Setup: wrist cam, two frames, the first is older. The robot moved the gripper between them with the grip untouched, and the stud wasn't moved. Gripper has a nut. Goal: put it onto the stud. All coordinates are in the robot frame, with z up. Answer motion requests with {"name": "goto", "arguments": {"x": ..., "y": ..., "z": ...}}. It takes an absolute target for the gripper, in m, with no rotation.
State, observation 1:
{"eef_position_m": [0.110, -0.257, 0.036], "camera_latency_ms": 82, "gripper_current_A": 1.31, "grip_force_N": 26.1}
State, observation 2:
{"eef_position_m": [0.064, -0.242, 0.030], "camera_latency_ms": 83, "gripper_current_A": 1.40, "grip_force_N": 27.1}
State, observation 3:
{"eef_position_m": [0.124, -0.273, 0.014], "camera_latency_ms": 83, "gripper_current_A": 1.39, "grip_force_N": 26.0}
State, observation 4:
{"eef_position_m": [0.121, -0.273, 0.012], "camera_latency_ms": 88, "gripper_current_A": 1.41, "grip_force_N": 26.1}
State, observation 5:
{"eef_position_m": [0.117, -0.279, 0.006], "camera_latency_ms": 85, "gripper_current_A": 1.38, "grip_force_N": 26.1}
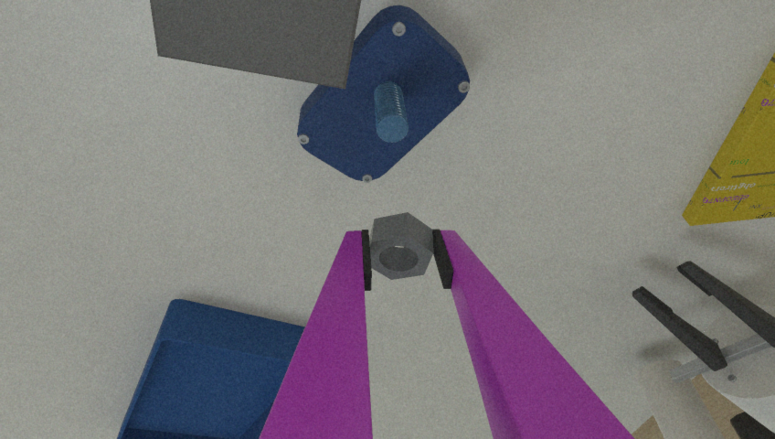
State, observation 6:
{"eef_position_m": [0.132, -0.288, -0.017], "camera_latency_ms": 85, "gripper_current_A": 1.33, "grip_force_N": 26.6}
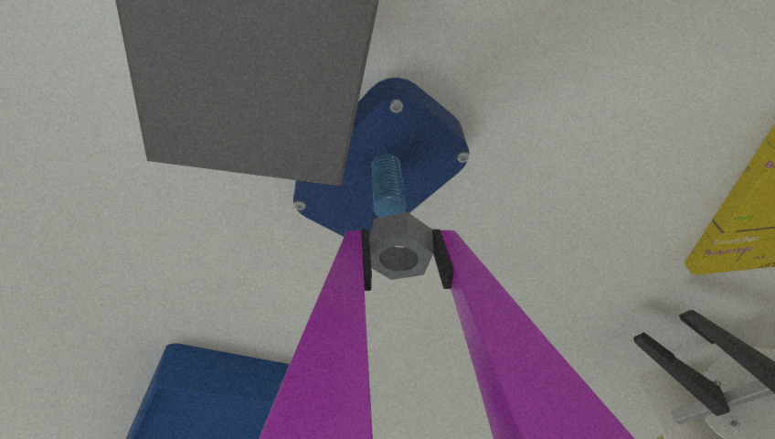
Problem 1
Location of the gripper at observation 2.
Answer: [0.064, -0.242, 0.030]
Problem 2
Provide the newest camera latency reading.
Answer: 85 ms
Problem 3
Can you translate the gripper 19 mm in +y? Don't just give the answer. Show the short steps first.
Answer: Now at [0.132, -0.288, -0.017]
Move by [0.000, 0.019, 0.000]
x: 0.132 + 0.000 = 0.132
y: -0.288 + 0.019 = -0.269
z: -0.017 + 0.000 = -0.017
Answer: {"name": "goto", "arguments": {"x": 0.132, "y": -0.269, "z": -0.017}}
